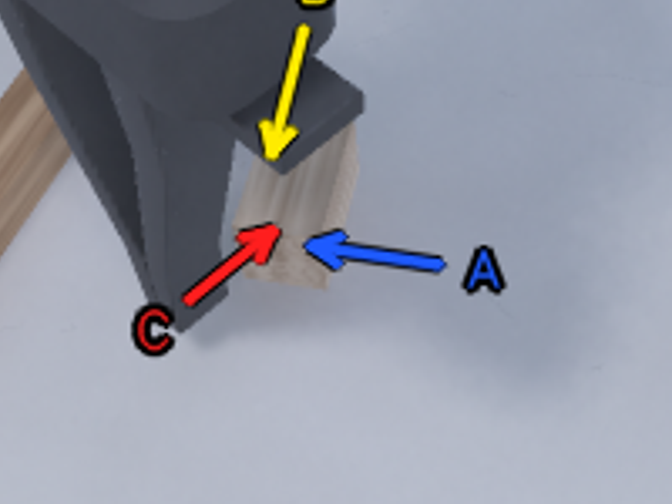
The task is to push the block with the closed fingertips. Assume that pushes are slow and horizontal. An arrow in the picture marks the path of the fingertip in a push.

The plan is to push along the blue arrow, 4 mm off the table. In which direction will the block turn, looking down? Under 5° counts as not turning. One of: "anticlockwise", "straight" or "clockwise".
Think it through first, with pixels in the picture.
The push goes from [438, 264] to [312, 246].
In the picture, it goes mostly left.
The center of mass is at [299, 196]. Projected to the push's height, it's at [302, 214].
The push's line passes below the center of mass.
Pushing left, below the center of mass, turns it clockwise.
Answer: clockwise
